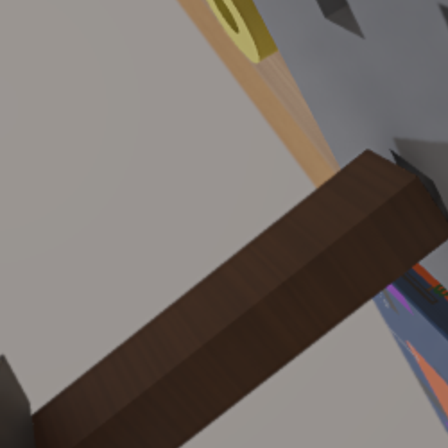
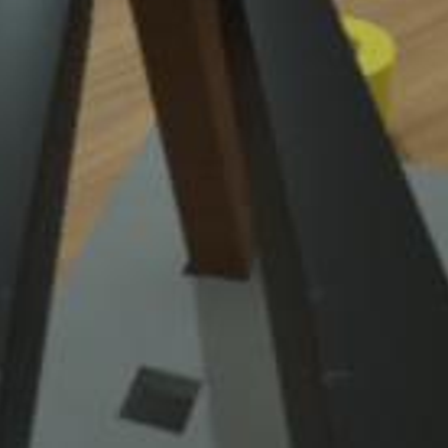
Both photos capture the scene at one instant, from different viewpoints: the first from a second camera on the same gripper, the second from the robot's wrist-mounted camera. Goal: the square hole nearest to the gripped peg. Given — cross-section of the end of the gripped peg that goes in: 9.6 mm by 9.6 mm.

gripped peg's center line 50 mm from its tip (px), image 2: (174, 4)
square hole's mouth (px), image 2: (218, 260)

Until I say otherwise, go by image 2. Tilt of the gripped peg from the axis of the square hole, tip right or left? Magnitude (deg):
right, 8°

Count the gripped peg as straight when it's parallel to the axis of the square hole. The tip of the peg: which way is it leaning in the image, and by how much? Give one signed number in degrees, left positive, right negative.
-8°
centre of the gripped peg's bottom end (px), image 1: (410, 189)
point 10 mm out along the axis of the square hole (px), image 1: (349, 236)
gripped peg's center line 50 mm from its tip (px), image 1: (86, 443)
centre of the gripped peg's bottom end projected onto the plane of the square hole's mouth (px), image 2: (228, 262)
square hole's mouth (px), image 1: (425, 195)
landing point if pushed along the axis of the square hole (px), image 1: (419, 184)
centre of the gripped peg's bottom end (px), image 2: (228, 256)

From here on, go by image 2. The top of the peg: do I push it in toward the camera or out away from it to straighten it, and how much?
Out away from the camera, 4 degrees
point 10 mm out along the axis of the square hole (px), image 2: (217, 211)

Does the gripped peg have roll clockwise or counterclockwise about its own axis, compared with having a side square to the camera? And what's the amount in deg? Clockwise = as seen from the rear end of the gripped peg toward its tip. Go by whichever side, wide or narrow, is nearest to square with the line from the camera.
clockwise, 26°
